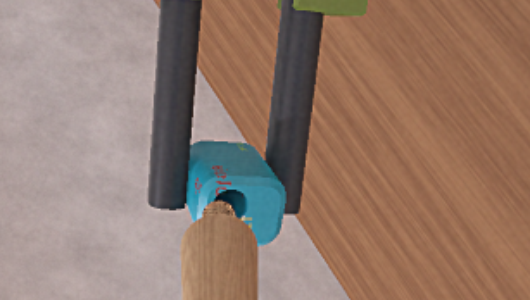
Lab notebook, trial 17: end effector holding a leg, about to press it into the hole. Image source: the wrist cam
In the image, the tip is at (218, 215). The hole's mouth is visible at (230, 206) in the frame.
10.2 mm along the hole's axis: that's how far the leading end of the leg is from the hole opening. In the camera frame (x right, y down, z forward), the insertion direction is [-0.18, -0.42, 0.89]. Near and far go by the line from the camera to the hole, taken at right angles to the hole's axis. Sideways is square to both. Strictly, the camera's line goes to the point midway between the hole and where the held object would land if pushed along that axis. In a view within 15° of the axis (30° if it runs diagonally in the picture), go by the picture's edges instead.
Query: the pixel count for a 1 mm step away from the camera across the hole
2.9
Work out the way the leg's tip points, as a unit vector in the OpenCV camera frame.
[-0.01, -0.42, 0.91]
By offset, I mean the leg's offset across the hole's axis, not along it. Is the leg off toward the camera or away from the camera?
toward the camera
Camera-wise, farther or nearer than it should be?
Nearer
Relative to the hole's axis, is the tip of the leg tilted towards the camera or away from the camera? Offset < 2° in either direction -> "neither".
away
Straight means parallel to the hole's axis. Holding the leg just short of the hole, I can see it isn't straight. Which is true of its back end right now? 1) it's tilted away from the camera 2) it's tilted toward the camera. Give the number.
2
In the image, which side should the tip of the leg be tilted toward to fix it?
Left
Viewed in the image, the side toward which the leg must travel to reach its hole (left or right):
Right
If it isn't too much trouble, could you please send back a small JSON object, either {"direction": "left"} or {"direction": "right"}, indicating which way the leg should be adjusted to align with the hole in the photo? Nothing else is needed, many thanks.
{"direction": "right"}
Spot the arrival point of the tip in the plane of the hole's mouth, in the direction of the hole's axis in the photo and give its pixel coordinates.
(212, 202)
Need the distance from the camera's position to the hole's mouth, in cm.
22.0 cm
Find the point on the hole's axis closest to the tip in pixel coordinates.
(236, 219)
